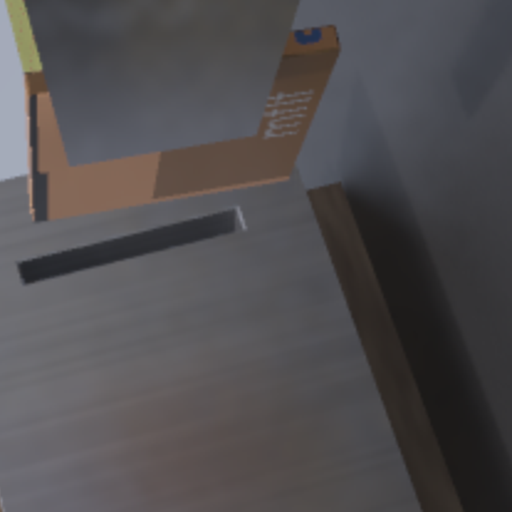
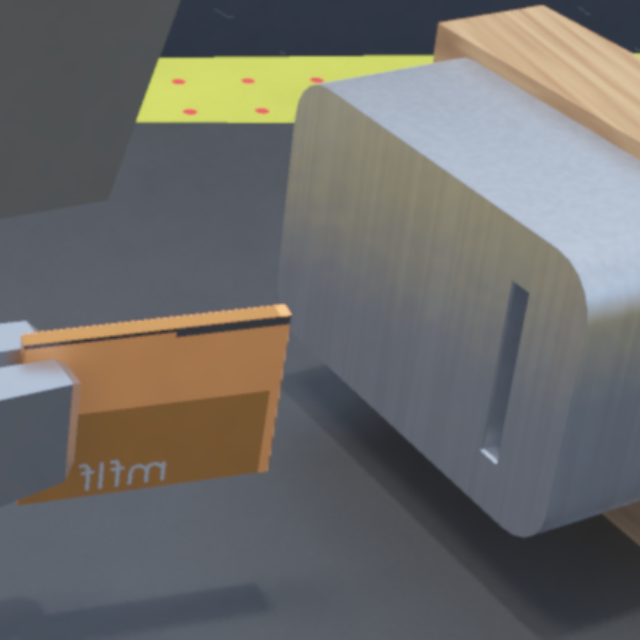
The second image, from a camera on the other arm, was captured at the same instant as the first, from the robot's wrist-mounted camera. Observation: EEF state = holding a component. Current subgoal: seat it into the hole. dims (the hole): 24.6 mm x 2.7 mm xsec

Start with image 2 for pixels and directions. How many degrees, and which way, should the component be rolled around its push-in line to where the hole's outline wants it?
4° counterclockwise.
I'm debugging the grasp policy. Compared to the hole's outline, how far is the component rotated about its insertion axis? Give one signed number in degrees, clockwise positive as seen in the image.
4°
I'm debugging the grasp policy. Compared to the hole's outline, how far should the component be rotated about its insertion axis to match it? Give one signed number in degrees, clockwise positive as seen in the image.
-4°
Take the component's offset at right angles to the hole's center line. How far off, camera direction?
7.1 mm too far from the camera.
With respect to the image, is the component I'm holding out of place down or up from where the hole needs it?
up
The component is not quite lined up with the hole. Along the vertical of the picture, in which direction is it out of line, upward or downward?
Upward
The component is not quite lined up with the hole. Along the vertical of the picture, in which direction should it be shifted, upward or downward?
Downward
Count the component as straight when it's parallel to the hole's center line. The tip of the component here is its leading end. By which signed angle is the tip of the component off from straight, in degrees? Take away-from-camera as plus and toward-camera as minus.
-9°
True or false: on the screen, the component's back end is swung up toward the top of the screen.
True
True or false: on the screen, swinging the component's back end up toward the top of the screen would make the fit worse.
True
